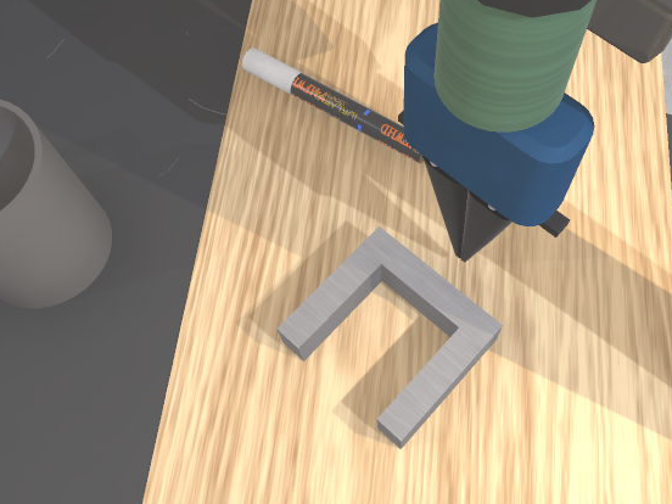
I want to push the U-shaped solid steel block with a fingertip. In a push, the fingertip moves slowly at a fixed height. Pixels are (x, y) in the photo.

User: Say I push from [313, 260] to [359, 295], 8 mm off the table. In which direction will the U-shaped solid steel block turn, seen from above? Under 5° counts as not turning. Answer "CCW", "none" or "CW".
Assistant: none
